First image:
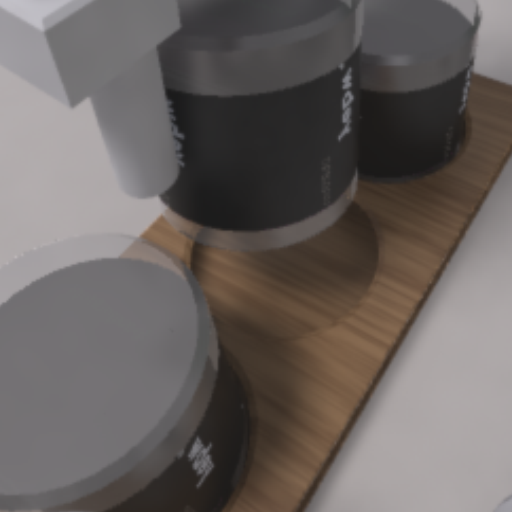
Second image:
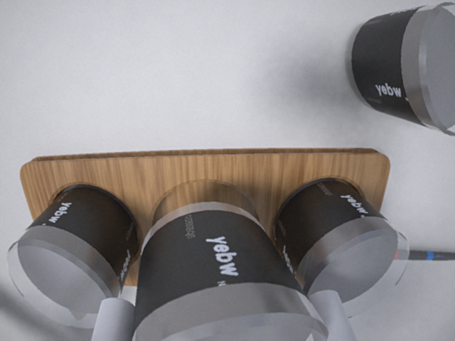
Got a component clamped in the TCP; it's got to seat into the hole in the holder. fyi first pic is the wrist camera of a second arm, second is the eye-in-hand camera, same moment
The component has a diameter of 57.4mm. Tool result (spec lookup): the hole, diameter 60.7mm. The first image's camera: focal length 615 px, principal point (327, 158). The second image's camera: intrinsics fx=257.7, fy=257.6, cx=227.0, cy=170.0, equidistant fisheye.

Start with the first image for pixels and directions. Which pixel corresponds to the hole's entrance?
(284, 247)
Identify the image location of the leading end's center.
(258, 181)
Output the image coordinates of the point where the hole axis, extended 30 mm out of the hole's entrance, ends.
(274, 187)
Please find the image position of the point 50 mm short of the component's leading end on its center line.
(241, 24)
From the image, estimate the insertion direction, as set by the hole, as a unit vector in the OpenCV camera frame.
[0.04, 0.68, 0.73]
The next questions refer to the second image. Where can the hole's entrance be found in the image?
(205, 232)
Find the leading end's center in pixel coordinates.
(205, 257)
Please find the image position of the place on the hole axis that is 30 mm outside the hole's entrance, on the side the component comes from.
(206, 268)
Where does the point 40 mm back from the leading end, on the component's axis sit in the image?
(222, 327)
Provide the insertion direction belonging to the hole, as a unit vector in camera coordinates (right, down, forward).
[-0.07, -0.36, 0.93]
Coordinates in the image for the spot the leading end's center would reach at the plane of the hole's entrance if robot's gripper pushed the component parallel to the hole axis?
(205, 223)
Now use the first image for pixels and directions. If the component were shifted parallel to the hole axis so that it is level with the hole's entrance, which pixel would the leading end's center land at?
(268, 239)
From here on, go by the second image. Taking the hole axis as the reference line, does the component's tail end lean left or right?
right
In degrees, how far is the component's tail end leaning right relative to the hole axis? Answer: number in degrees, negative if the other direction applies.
7
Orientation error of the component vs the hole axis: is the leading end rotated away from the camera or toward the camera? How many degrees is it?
away, 3°
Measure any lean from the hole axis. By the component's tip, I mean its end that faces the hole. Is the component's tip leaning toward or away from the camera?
It's leaning away from the camera.
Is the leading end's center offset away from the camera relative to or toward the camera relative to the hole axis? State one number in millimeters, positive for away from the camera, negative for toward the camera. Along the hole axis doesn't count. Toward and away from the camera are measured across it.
-6.1
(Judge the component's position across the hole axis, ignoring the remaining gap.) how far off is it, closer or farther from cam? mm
closer, 6.1 mm
